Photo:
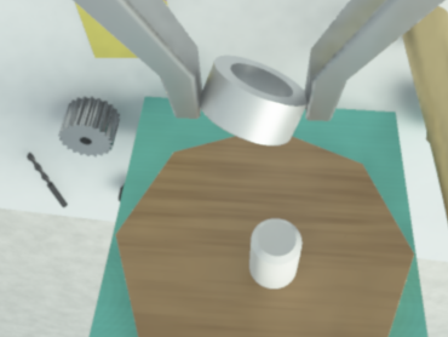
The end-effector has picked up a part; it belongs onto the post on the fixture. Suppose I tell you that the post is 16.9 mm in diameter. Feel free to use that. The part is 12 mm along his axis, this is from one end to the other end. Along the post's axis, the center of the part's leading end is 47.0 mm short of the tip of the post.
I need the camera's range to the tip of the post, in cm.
19.2 cm

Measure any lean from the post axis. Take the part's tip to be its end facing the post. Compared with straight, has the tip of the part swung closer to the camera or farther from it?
closer

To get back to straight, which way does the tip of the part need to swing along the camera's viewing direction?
Away from the camera

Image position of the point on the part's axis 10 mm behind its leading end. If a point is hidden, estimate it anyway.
(258, 86)

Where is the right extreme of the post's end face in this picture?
(296, 240)

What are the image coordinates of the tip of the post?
(276, 238)

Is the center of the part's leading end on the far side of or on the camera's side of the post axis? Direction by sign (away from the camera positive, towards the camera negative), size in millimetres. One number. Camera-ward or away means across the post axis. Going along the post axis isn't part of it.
+11

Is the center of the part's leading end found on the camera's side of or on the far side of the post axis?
Far side

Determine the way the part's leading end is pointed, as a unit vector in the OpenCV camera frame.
[-0.38, 0.85, 0.37]

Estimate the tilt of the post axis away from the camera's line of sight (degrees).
28

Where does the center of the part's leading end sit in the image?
(244, 117)

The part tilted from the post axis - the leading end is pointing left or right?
Left

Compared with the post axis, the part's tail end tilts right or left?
Right

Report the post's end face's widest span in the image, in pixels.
39

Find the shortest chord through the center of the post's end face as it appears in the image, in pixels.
35

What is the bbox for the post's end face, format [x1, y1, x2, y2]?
[257, 220, 296, 256]

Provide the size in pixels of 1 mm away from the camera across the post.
2.8

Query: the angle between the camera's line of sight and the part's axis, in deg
68

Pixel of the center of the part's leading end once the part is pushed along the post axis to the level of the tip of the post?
(241, 205)
